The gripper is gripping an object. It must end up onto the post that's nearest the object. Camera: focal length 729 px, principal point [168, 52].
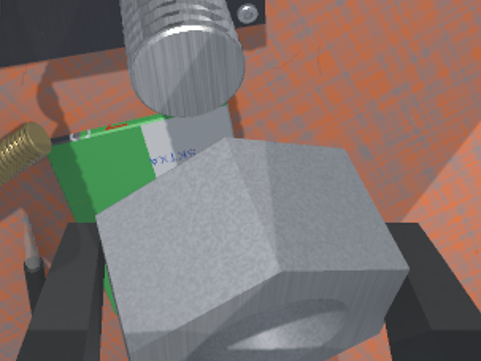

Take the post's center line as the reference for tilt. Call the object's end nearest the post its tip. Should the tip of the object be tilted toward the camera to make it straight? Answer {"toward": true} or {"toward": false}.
{"toward": false}
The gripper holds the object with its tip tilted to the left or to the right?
The tip is tilted to the left.
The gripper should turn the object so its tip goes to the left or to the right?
So the tip goes to the right.
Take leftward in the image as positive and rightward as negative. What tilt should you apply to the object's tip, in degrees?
-7°
